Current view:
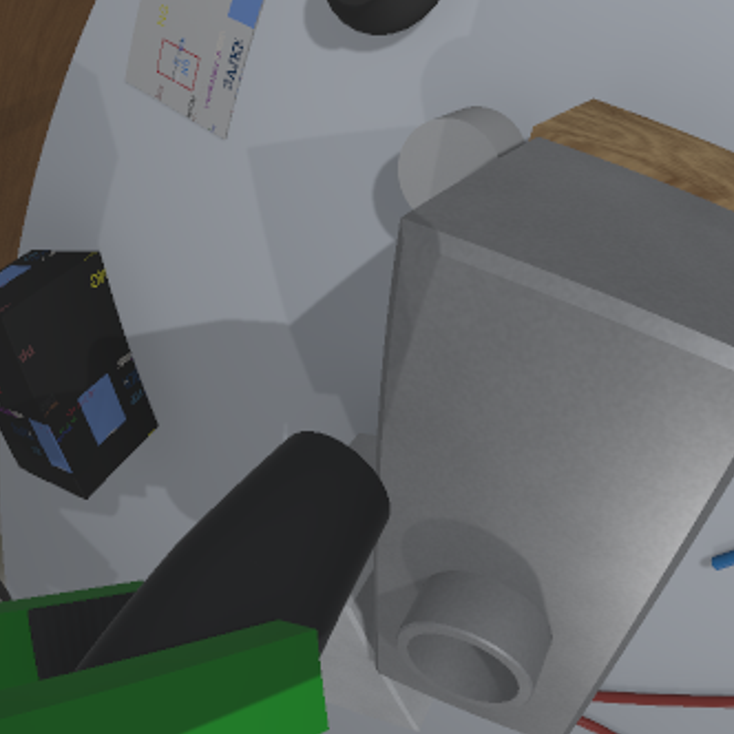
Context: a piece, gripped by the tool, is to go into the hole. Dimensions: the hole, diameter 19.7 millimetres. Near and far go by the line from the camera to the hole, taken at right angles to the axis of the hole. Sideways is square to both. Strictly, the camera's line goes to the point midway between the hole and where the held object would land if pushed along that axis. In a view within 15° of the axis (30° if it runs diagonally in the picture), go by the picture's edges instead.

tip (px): (333, 485)
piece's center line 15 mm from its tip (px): (266, 575)
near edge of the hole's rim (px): (481, 649)
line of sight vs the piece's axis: 56°
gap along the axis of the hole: 2.5 mm
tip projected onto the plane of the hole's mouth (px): (344, 471)

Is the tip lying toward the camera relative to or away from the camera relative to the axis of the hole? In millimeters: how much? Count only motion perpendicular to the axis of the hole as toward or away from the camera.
30.8 mm toward
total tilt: 0°
